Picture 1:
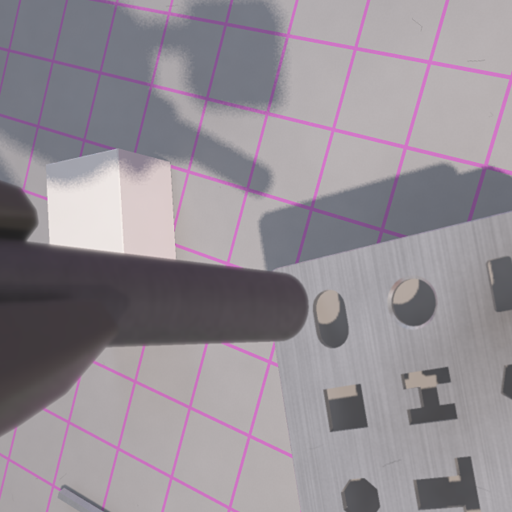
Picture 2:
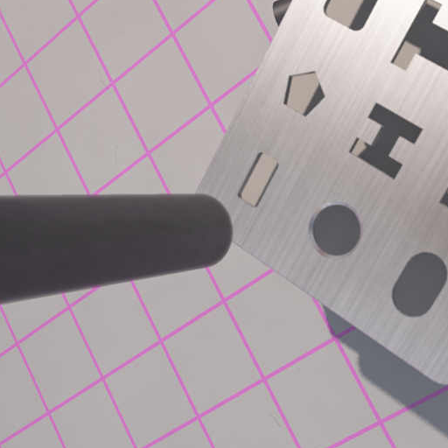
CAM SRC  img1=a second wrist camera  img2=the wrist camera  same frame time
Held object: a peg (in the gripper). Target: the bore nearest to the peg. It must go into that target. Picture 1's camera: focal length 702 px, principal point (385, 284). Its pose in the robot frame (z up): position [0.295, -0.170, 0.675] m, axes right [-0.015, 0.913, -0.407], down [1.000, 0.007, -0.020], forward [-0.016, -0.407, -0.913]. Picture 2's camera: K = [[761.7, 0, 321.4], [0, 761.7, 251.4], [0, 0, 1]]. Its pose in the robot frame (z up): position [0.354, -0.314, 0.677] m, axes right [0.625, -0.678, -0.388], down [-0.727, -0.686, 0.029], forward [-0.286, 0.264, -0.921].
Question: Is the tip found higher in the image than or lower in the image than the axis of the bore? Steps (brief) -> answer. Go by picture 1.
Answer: Tip at (279, 306), bore at (412, 302)
Gap along the axis ≈ 76.4 mm
Pushed straight in, it lands at (409, 304)
Its miss has a component of 2.3 px down in the image
Scale that way ≈ 3.14 px/mm
Offset = 2.3 / 3.14 = 0.7 mm
=> Lower
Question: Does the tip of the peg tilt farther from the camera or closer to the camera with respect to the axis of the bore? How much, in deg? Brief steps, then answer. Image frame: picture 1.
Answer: Tip at (279, 306)
50 mm back along its center line: (95, 298)
If it were straight, that would be at (103, 309)
The difference has a component of 7.7 px farther from the camera
At about 4.82 px/mm, that's 7.7 / 4.82 = 1.6 mm
Its back end leans asin(1.6 / 50) = 2° that way, so its tip points closer to the camera
=> Closer, 2°
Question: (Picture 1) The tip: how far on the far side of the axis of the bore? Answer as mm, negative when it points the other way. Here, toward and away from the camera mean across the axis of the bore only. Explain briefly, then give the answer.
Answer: Picture 1: tip at (279, 306), bore at (412, 302)
Picture 2: tip at (200, 230), bore at (335, 230)
Let g be the gap along the axis, d the offset away from picture 1's camera, and s the offset downward in picture 1
s ≈ 0.7 mm
In picture 1 it looks 29.1 mm out along the axis: 0.37 g + 0.93 d = 29.1
In picture 2 it looks 27.4 mm out along the axis: 0.37 g - 0.7 d - 0.61 s = 27.4
Solving: g = 76.7 mm, d = 0.8 mm
=> 0.8
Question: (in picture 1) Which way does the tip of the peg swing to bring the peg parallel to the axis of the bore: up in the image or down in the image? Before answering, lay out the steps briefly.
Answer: Tip at (279, 306)
50 mm back along its center line: (95, 298)
If it were straight, that would be at (103, 309)
The difference has a component of 10.9 px up in the image
At about 6.45 px/mm, that's 10.9 / 6.45 = 1.7 mm
Its back end leans asin(1.7 / 50) = 2° that way, so its tip points down in the image
=> Up
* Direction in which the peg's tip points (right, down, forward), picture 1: [0.44, 0.05, 0.90]
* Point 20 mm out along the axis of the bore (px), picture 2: (307, 230)
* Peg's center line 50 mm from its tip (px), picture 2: (13, 248)
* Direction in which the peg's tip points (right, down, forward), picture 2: [0.39, -0.08, 0.92]
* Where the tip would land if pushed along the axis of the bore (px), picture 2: (338, 230)
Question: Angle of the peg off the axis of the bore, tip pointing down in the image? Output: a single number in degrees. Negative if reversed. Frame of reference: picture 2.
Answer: -3
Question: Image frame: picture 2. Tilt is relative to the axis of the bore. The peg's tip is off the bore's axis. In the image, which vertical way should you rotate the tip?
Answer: Down
